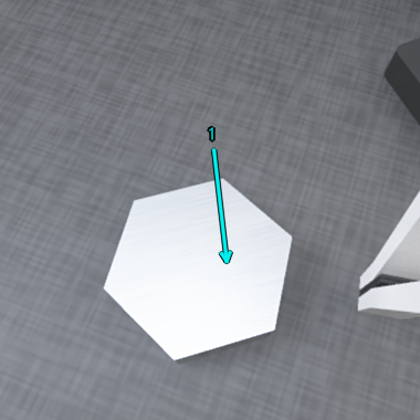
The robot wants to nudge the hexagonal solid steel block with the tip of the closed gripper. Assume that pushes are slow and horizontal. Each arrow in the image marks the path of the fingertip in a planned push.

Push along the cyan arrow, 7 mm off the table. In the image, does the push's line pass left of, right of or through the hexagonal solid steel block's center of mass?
Right of it

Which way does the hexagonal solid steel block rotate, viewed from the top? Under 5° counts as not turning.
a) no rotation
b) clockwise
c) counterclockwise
b
